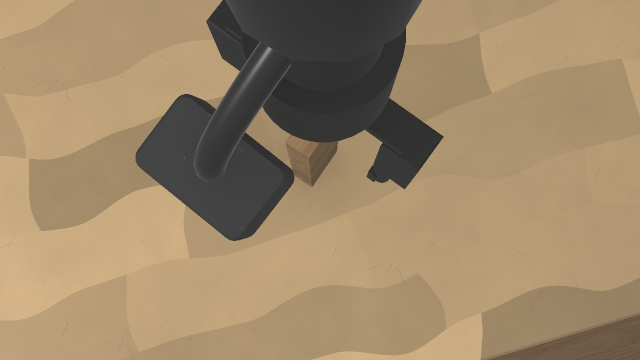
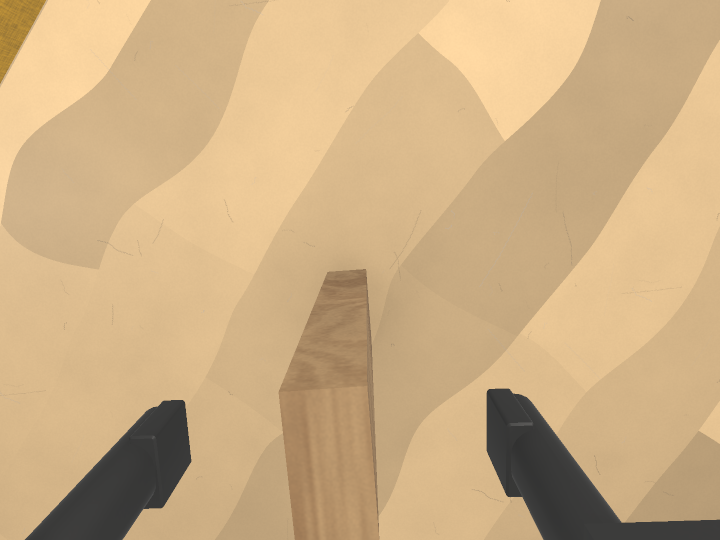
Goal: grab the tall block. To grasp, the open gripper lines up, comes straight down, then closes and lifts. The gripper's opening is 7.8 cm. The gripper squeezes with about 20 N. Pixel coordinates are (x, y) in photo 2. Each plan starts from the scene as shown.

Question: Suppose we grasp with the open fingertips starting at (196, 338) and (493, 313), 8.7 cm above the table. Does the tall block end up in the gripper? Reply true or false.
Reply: true

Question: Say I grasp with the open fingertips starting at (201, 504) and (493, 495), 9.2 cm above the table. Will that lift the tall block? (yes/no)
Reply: no

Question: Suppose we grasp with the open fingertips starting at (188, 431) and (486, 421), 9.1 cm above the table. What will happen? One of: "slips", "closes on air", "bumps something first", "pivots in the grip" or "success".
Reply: success

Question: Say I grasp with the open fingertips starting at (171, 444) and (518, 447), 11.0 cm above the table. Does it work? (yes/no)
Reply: yes

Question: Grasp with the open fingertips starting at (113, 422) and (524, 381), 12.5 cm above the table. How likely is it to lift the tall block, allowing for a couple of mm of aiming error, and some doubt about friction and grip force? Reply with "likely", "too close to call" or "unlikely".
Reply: too close to call

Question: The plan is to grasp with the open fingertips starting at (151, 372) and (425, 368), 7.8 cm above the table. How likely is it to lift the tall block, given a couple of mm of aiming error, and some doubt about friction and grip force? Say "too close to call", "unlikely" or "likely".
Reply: likely

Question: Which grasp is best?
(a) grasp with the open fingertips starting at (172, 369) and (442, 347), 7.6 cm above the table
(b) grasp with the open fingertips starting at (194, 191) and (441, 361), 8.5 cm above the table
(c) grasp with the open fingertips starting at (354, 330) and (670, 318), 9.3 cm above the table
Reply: (a)

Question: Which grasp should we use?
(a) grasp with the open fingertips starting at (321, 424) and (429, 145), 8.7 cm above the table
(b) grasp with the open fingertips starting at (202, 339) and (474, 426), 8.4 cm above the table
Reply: (b)
